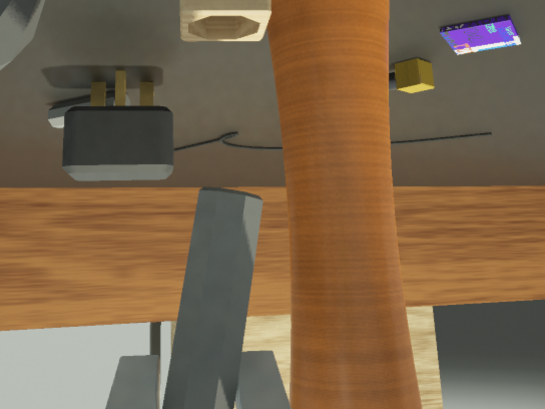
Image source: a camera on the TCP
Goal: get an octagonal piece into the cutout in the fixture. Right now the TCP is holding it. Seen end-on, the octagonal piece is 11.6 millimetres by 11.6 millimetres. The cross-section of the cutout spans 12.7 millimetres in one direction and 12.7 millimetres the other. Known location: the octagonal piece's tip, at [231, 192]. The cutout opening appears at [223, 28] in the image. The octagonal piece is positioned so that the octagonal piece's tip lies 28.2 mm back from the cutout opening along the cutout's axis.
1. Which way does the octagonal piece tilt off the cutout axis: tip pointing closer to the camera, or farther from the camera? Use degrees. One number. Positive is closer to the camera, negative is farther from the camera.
-1.5

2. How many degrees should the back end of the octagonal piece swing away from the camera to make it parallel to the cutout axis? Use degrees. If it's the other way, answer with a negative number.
+1.5

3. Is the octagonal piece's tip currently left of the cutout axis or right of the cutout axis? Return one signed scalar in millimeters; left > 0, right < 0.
-0.5

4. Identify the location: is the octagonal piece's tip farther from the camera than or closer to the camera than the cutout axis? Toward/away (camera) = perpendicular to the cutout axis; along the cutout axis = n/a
Farther

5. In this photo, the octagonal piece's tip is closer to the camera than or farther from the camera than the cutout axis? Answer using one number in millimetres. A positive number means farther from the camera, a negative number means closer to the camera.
+10.6

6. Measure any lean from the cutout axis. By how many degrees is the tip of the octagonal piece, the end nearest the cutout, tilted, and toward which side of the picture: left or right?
10.5° to the right

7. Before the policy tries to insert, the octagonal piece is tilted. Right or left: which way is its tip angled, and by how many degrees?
Right, 10.5 degrees

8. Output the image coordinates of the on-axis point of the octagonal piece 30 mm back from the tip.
[203, 369]

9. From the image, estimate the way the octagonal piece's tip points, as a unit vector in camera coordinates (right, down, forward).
[0.15, -0.94, 0.29]

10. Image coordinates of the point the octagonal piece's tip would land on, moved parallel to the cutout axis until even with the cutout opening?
[227, 46]

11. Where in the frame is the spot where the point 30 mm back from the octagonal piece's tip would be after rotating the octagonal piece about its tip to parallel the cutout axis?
[235, 370]

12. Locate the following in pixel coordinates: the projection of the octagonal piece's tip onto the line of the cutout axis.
[227, 187]

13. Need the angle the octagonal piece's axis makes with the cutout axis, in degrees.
10.6 degrees
